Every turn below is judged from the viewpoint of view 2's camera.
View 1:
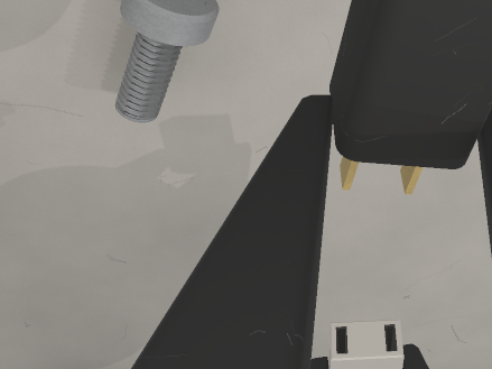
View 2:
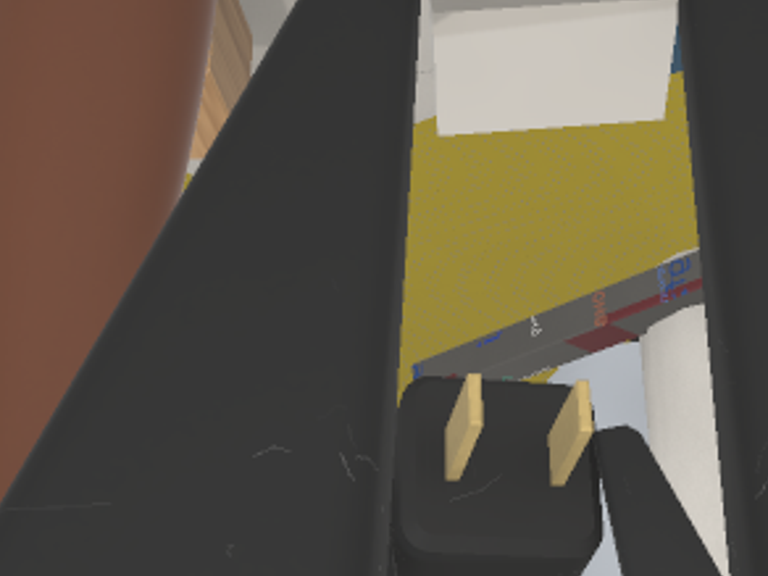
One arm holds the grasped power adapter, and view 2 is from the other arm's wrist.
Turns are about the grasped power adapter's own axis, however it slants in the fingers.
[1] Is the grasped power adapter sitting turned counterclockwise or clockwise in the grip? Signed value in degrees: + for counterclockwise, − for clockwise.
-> -8
